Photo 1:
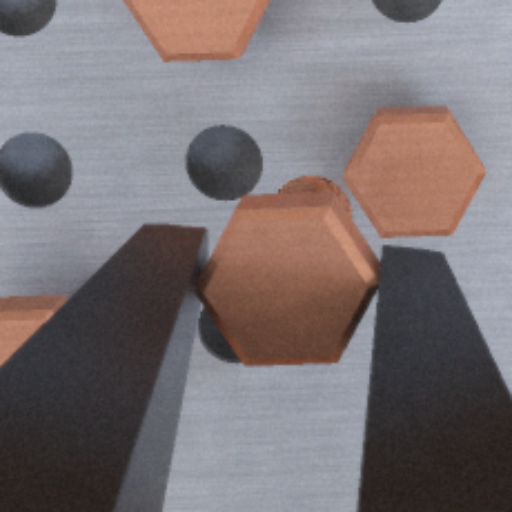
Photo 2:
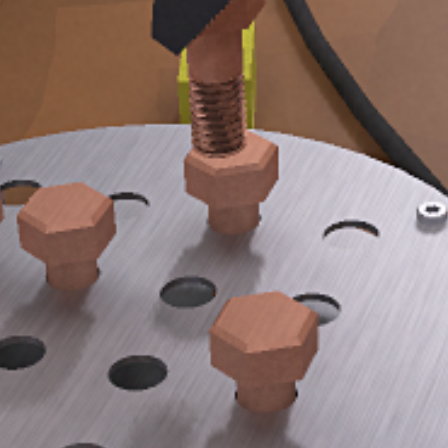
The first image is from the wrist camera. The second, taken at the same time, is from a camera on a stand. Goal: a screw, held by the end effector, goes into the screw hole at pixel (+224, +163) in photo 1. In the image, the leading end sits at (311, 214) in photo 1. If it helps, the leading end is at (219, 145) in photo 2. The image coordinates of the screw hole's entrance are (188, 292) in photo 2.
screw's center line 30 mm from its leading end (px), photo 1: (293, 268)
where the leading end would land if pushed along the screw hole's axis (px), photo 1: (322, 178)
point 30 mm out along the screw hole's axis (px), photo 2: (180, 171)
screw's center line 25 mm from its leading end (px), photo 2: (213, 38)
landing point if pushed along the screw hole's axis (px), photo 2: (225, 255)
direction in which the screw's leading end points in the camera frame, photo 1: [-0.02, -0.21, 0.98]

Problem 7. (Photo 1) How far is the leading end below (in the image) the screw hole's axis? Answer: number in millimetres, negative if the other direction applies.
2.6

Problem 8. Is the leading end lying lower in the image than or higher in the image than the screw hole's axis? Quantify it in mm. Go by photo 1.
lower, 2.6 mm
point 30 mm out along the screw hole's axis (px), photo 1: (197, 200)
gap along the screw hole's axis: 27.9 mm

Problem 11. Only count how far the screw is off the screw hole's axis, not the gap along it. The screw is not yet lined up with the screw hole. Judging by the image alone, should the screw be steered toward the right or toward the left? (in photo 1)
Toward the left

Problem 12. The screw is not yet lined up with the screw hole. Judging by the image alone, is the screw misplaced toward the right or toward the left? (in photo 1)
Toward the right

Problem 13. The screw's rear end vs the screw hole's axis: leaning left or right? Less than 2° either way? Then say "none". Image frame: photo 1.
none
